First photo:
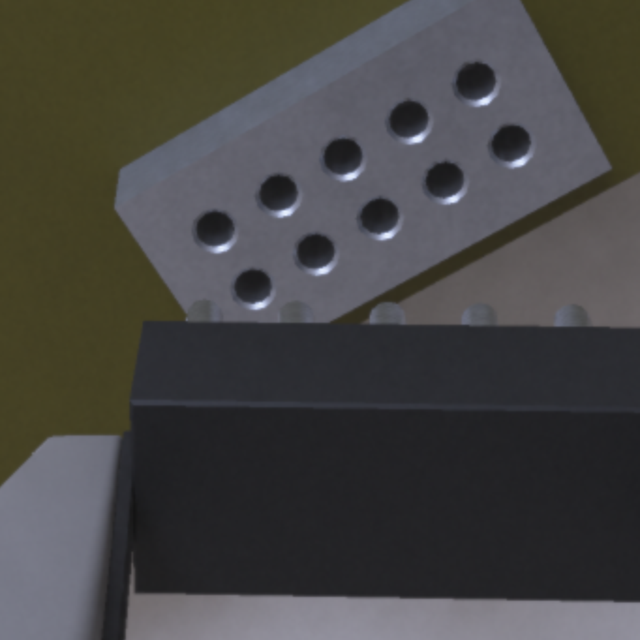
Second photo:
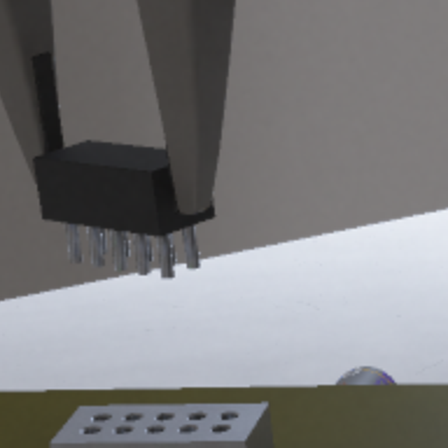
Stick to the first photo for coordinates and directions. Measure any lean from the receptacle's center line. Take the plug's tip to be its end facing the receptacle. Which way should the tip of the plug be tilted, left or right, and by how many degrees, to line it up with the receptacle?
Left, 2 degrees
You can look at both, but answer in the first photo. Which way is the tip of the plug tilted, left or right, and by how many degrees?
Right, 2 degrees
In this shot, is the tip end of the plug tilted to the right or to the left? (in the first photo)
It's tilted to the right.
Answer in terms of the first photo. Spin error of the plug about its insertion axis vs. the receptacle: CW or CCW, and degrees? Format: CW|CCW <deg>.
CW 31
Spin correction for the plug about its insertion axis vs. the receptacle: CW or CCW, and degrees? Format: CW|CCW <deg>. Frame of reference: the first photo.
CCW 31
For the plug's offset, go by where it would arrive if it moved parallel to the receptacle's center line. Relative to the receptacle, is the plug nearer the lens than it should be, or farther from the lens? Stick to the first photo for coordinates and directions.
Farther
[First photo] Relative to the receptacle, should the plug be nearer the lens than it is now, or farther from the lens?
Nearer
